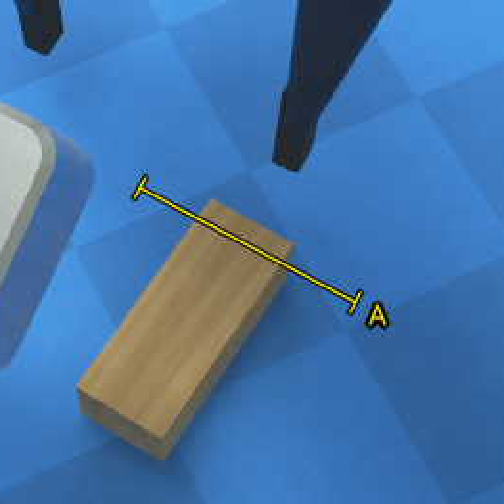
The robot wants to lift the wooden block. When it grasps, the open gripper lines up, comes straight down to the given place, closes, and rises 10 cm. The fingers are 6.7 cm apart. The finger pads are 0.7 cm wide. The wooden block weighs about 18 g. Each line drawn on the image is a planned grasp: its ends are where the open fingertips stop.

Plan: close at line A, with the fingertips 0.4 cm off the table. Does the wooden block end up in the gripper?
Yes
